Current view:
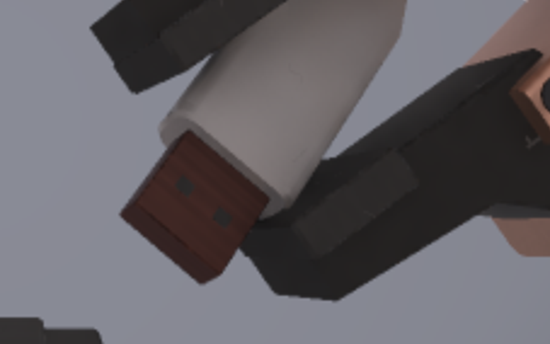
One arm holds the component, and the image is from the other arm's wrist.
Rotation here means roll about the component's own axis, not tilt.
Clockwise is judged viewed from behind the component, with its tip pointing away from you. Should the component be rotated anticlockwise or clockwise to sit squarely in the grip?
anticlockwise
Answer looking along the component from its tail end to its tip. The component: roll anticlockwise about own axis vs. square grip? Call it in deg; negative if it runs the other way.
-7
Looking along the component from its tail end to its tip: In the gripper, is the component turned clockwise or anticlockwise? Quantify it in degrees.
clockwise, 7°
